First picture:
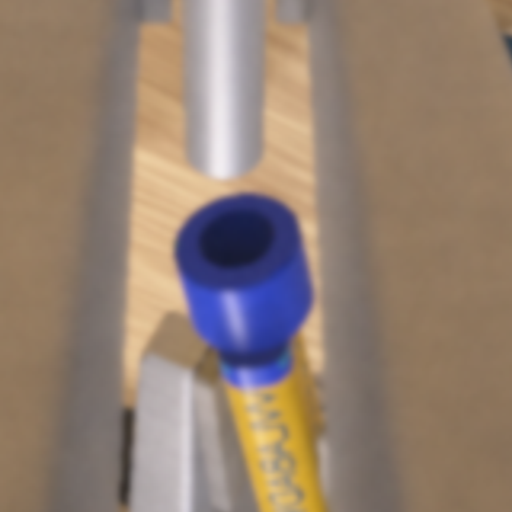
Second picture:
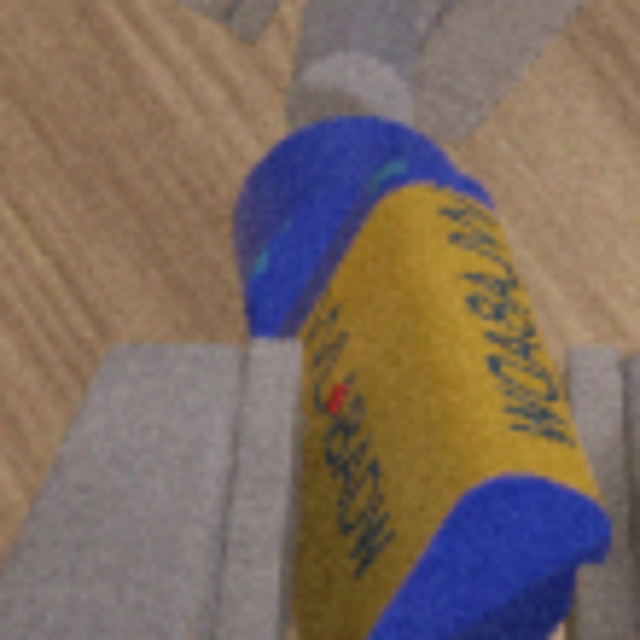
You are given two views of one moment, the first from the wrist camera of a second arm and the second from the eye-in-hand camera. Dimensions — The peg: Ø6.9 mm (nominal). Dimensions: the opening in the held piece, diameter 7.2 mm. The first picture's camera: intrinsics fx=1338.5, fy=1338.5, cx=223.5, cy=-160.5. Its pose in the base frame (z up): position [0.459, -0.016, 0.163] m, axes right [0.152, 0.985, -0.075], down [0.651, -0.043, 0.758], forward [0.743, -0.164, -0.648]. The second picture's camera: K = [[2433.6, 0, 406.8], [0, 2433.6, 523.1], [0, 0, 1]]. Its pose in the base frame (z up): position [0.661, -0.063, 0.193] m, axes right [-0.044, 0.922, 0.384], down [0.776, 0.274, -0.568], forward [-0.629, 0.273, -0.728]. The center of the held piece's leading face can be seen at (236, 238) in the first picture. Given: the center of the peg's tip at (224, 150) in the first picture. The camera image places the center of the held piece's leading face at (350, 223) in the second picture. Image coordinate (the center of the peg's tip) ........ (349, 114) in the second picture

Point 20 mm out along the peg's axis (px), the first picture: (223, 312)
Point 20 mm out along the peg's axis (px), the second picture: (332, 265)
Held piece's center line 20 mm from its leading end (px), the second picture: (407, 439)
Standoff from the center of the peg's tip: 12 mm
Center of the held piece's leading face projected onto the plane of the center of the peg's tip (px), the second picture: (359, 140)
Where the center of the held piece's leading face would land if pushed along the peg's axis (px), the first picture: (237, 141)
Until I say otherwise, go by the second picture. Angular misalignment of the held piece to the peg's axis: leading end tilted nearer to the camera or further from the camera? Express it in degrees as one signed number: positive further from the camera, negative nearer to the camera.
-4
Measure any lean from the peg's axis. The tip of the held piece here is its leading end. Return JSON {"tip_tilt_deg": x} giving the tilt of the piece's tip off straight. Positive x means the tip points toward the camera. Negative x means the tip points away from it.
{"tip_tilt_deg": 4}
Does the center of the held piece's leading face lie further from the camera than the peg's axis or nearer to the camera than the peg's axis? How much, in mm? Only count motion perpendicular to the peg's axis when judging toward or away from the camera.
Further, 1 mm
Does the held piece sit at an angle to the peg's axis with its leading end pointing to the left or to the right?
Left
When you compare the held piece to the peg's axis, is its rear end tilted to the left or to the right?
Right
